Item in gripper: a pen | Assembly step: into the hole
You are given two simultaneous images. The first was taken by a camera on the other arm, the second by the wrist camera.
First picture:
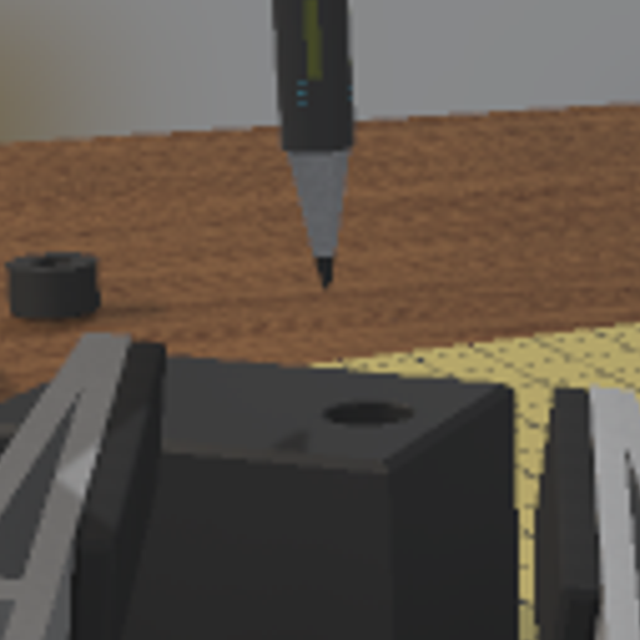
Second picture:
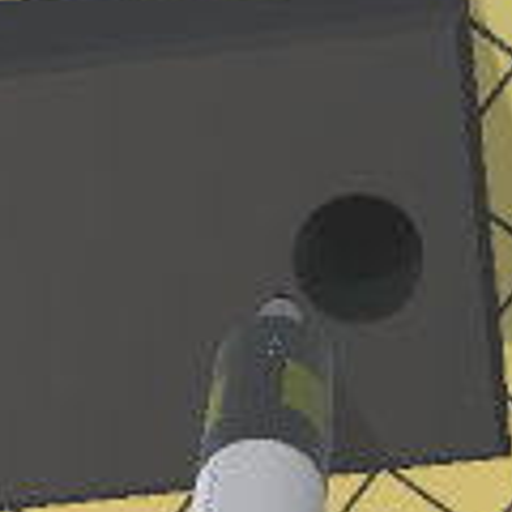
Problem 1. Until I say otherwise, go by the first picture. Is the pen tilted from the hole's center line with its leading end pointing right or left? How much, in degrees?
0.9 deg right
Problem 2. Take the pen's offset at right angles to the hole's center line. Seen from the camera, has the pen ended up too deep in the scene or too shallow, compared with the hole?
Too deep
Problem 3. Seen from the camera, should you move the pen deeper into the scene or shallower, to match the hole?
Shallower
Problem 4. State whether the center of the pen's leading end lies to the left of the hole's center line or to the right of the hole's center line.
Left
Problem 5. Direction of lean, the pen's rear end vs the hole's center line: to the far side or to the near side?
Near side
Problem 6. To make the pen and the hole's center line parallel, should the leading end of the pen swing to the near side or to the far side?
Near side
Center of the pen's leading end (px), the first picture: (326, 289)
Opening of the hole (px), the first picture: (369, 412)
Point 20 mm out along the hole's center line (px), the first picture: (364, 265)
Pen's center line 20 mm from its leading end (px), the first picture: (318, 141)
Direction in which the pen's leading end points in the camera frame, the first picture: [0.03, 0.94, 0.33]
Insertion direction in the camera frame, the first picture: [0.01, 0.96, 0.28]
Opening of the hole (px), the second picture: (360, 260)
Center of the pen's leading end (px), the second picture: (282, 296)
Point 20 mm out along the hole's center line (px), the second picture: (354, 318)
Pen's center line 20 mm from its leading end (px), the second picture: (274, 374)
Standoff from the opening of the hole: 16.0 mm
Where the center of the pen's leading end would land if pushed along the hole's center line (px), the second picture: (290, 251)
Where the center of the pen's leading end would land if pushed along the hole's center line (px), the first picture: (330, 406)
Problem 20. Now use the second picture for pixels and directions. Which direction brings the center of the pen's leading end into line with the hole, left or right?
Right
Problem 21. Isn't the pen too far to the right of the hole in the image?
No
